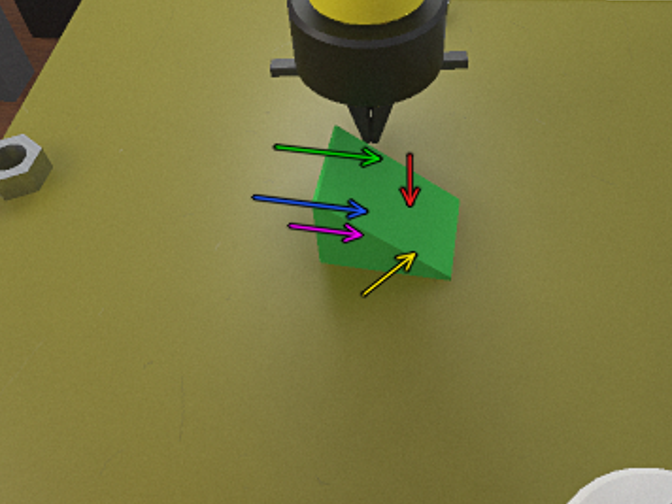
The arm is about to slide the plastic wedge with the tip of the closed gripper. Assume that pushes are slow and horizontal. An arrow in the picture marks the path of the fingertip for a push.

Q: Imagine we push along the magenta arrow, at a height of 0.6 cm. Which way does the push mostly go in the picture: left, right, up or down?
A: right

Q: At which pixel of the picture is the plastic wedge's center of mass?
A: [373, 209]

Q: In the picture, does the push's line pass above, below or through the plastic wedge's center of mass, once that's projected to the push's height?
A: Below it

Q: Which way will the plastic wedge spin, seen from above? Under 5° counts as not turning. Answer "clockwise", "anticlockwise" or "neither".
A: anticlockwise
